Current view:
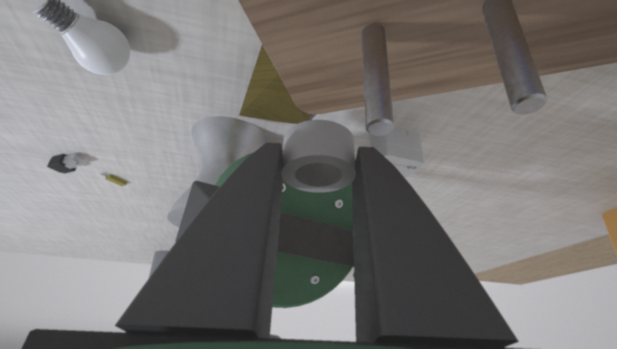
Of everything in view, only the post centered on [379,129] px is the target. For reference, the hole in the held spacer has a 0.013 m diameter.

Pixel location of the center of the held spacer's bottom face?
(318, 141)
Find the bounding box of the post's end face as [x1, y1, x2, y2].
[368, 122, 391, 135]
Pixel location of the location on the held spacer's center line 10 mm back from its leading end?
(318, 171)
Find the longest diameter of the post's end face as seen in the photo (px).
24
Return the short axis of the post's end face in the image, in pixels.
13
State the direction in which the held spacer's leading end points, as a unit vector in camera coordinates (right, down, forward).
[0.02, -0.87, 0.49]
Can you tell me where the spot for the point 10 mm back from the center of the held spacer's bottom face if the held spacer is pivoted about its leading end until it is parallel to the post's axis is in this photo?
(317, 171)
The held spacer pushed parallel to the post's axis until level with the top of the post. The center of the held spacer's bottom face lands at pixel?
(318, 137)
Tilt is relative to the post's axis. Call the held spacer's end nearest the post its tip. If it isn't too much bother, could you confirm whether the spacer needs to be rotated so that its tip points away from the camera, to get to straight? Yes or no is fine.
No
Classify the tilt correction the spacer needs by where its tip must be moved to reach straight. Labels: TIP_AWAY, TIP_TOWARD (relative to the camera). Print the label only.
TIP_TOWARD
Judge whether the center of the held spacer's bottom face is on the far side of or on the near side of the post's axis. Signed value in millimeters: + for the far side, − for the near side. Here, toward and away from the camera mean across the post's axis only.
2.8
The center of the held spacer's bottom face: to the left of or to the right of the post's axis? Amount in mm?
17.2 mm left
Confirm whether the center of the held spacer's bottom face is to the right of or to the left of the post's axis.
Left
